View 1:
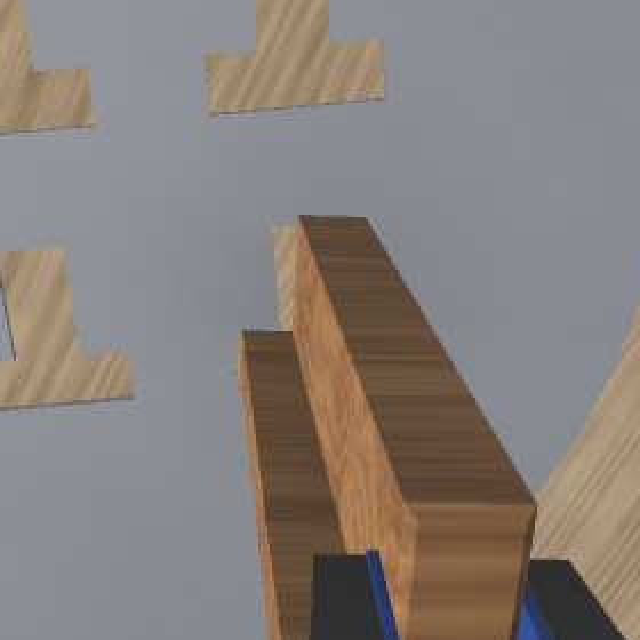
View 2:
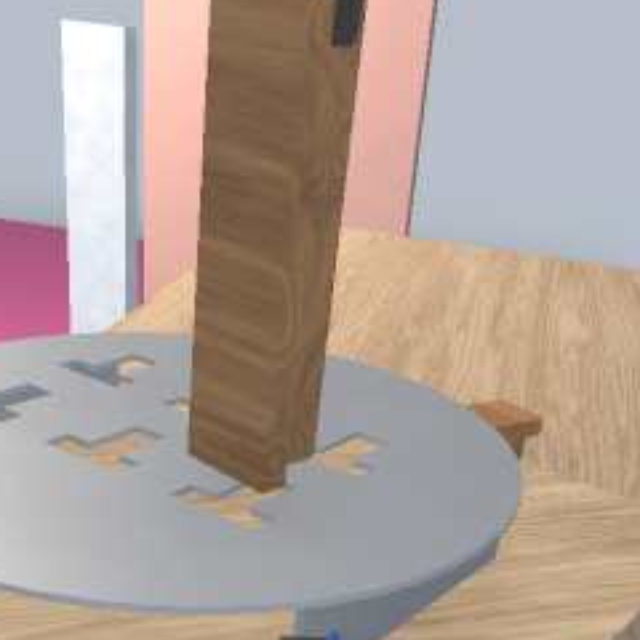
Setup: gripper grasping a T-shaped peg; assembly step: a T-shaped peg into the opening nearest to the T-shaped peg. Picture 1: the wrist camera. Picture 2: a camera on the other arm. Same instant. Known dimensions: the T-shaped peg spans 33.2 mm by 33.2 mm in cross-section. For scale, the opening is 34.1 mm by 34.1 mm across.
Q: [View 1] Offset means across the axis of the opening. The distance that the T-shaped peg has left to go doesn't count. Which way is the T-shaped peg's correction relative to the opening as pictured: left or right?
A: Left

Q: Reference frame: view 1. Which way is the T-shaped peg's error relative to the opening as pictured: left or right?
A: Right

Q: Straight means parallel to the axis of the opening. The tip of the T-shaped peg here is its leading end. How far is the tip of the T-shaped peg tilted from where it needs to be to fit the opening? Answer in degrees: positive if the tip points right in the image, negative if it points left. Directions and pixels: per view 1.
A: -1.8°

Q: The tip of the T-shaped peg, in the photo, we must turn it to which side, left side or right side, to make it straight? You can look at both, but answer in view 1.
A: right

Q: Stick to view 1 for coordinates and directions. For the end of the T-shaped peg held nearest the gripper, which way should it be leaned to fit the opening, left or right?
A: left

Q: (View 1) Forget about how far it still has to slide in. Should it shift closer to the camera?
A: No

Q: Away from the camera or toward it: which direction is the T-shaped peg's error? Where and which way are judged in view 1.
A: Toward the camera.

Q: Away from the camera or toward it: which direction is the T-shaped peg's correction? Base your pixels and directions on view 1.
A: Away from the camera.

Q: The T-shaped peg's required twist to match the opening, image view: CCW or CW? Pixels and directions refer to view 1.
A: CCW
